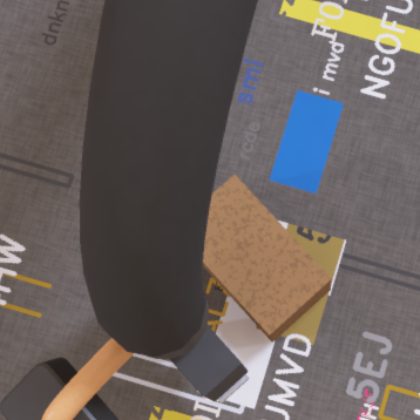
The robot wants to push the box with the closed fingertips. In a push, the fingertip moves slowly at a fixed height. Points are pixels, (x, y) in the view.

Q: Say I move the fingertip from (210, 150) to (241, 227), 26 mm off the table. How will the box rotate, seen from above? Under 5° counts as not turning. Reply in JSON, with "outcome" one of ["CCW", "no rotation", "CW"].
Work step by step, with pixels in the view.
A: In the view, it goes mostly down.
The center of mass is at (253, 260).
The push's line passes through the center of mass.
Pushing down, through the center of mass, slides it with almost no turn.
Answer: {"outcome": "no rotation"}
